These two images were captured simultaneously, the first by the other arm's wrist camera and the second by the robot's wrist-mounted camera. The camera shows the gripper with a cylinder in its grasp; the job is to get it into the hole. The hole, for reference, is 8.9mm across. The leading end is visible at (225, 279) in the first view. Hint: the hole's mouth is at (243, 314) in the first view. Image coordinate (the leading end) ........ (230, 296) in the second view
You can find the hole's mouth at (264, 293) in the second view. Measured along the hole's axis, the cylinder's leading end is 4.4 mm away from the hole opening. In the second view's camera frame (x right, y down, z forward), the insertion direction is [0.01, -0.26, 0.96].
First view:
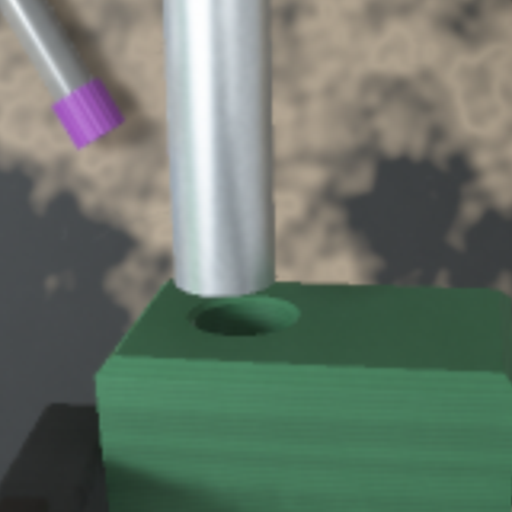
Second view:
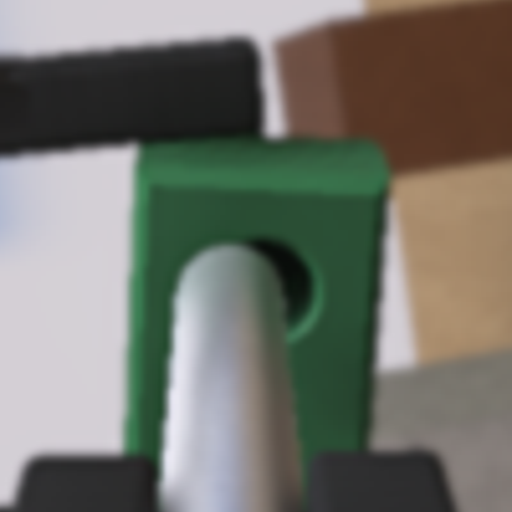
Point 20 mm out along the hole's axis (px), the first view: (237, 90)

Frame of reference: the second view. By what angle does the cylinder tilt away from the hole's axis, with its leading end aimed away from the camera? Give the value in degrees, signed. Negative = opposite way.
0
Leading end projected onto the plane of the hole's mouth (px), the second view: (229, 281)
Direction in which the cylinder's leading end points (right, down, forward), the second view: [0.01, -0.26, 0.96]
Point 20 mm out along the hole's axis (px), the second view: (270, 369)

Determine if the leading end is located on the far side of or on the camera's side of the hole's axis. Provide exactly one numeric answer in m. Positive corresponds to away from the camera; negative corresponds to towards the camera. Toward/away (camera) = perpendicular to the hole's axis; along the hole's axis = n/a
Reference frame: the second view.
-0.0012

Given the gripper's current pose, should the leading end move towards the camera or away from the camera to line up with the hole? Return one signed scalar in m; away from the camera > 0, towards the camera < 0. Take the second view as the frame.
0.0012
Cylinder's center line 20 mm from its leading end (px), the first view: (217, 43)
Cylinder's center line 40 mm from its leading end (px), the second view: (232, 481)
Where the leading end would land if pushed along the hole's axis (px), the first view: (227, 326)

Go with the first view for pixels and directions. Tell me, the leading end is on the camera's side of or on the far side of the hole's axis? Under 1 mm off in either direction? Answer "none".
Camera's side

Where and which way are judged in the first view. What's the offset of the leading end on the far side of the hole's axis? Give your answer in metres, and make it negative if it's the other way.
-0.0027
